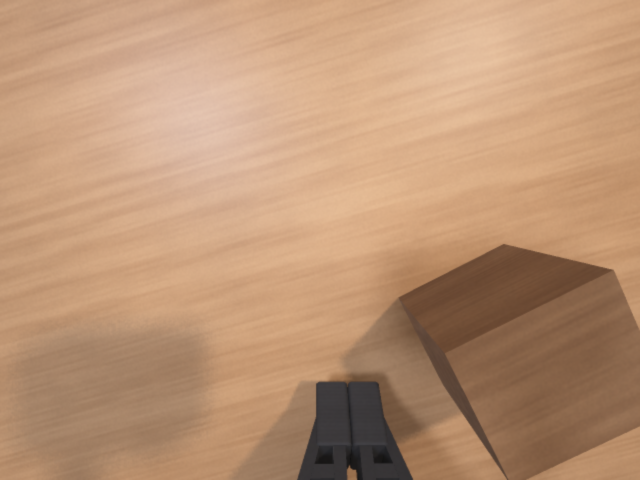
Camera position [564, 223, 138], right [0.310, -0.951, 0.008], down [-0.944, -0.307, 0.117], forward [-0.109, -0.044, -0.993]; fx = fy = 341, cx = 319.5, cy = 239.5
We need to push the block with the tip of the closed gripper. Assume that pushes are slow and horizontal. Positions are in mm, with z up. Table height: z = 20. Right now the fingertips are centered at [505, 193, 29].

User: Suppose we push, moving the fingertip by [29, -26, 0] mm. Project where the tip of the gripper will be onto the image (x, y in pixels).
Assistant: [448, 340]

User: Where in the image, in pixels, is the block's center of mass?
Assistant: [507, 341]

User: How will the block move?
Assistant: It slides along with almost no turn.

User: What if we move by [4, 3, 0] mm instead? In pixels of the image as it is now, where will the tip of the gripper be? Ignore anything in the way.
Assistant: [341, 382]

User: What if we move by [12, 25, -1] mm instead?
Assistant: [286, 339]

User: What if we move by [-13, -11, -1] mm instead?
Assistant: [363, 436]
